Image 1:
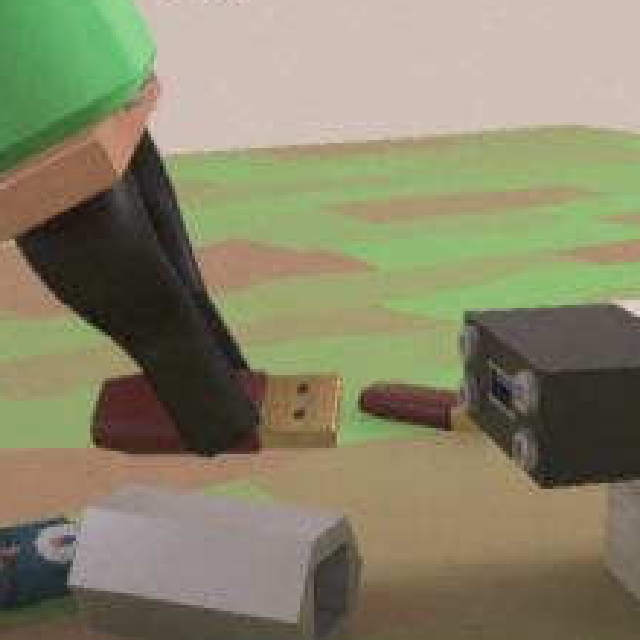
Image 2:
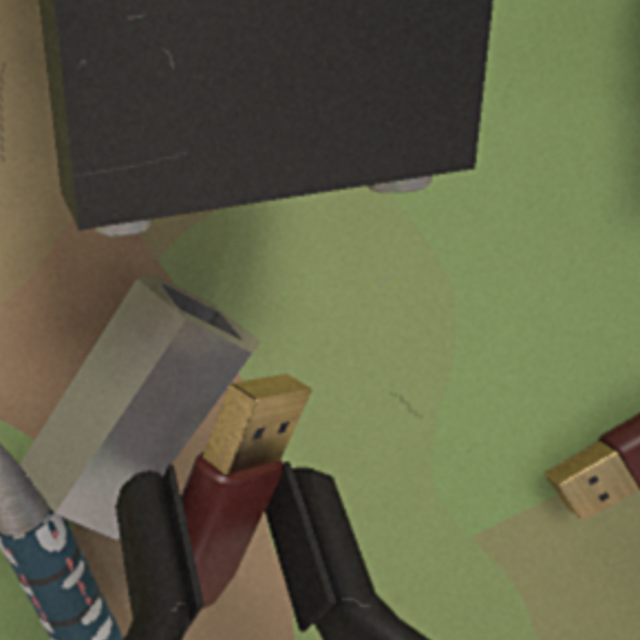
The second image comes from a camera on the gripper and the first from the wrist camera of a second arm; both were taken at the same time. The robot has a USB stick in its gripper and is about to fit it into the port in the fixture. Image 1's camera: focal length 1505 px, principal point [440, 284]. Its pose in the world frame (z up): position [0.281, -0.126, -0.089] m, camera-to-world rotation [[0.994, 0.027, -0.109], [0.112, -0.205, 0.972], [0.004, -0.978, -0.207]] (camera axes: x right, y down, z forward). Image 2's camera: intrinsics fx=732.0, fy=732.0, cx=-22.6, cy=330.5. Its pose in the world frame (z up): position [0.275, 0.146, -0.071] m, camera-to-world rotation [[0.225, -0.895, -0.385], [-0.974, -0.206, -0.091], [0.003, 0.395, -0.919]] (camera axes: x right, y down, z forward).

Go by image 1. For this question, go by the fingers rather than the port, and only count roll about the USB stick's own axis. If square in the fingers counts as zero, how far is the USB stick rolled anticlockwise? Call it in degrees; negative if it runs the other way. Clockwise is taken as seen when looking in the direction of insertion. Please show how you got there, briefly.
Across its leading end, its midline runs from [334, 439] to [342, 382]
Square in the fingers, that would run from [333, 422] to [344, 399]
So it's rolled about 31° clockwise
So: -31
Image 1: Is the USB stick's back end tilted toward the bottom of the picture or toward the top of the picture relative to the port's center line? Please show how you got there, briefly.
Leading end at [338, 410]
30 mm back along its center line: [151, 412]
If it were straight, that would be at [144, 425]
The difference has a component of 12.4 px toward the top of the picture
At about 6.47 px/mm, that's 12.4 / 6.47 = 1.9 mm
Its back end leans asin(1.9 / 30) = 4° that way, so its leading end points toward the bottom of the picture
So: Up
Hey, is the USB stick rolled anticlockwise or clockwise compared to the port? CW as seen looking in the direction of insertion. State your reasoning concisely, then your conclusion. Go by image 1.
Across its leading end, its midline runs from [334, 439] to [342, 382]
Matched to the port, that would run from [333, 422] to [344, 399]
So it's rolled about 31° clockwise
So: Clockwise
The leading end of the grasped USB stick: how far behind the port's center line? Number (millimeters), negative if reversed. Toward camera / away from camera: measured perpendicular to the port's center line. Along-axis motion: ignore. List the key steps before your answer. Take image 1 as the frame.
Image 1: leading end at [338, 410], port at [501, 389]
Image 2: leading end at [272, 385], port at [252, 183]
Let g be the gap along the axis, d the offset away from image 1's camera, and s the offset downward in image 1
s ≈ 1.4 mm
In image 1 it looks 25.7 mm out along the axis: 0.95 g + 0.3 d = 25.7
In image 2 it looks 2.2 mm across the axis (right is positive): -1.0 d - 0.03 s = 2.2
Solving: g = 27.8 mm, d = -2.2 mm
So: -2.2
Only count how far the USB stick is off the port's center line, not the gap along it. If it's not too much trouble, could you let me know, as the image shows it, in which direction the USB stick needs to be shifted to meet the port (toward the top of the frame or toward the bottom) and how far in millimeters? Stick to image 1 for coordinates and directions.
Toward the top of the frame, 1.4 mm
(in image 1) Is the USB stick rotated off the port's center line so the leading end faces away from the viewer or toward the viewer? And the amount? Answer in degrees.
20 deg toward
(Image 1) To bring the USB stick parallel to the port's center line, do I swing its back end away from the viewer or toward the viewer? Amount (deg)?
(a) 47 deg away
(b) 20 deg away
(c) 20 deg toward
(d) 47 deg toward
c
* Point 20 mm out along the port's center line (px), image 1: [382, 398]
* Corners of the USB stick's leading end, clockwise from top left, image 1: [340, 372], [343, 392], [336, 449], [333, 430]
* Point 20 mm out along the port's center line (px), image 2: [254, 338]
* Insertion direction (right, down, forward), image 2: [-0.16, -0.91, -0.39]
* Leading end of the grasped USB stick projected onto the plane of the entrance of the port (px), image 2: [272, 178]
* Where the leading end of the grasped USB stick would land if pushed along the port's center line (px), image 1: [506, 397]
